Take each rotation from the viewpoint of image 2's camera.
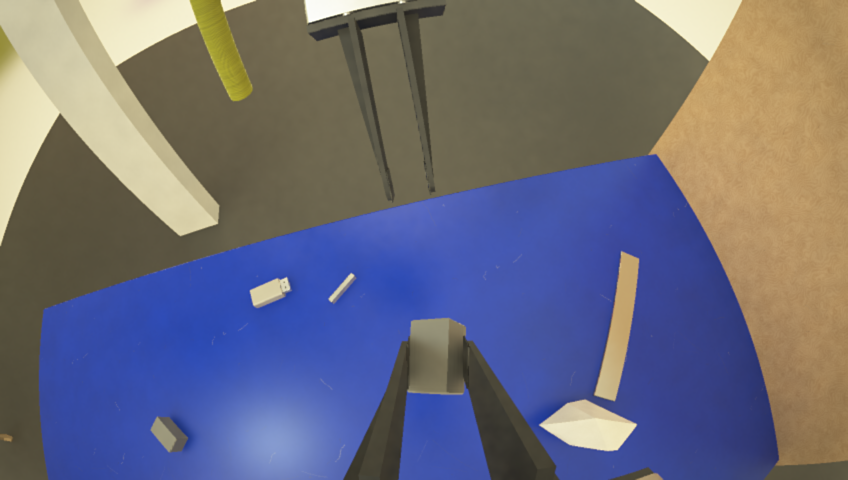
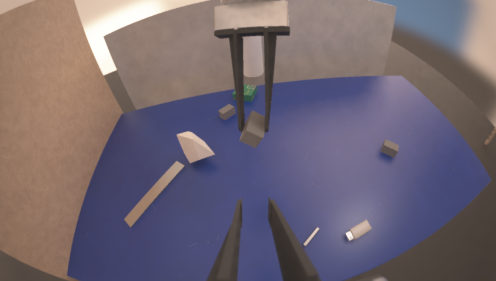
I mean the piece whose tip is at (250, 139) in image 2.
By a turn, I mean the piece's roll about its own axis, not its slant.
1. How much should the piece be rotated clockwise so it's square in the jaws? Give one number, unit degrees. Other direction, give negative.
-29.2
